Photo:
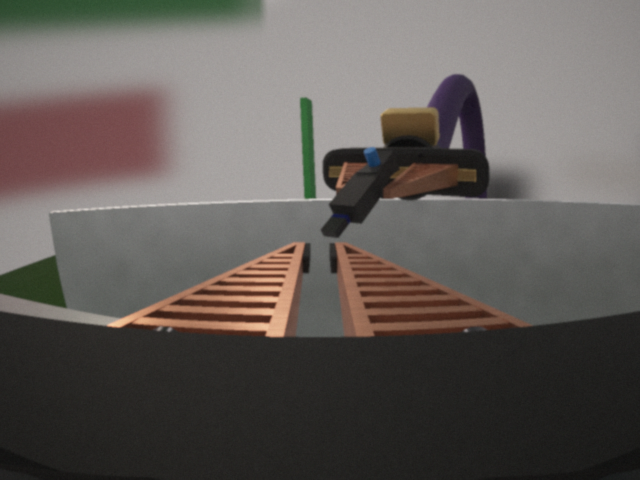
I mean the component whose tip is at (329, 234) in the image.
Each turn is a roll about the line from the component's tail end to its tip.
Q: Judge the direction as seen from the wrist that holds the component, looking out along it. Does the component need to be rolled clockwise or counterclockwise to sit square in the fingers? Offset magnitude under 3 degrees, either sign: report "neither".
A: Counterclockwise
